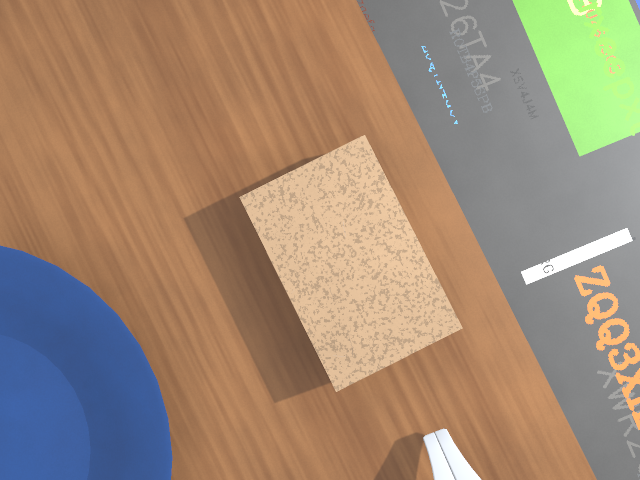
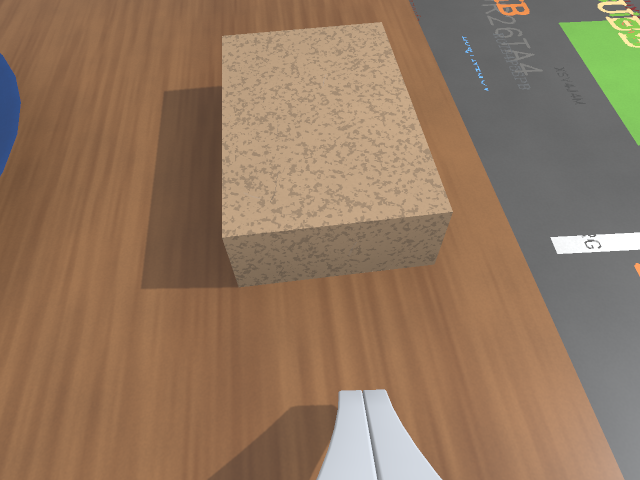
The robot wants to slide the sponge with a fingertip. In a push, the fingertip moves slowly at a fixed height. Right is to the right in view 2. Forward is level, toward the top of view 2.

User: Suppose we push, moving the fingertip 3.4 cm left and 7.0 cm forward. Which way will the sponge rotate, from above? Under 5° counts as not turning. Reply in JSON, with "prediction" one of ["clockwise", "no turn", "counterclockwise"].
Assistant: {"prediction": "clockwise"}
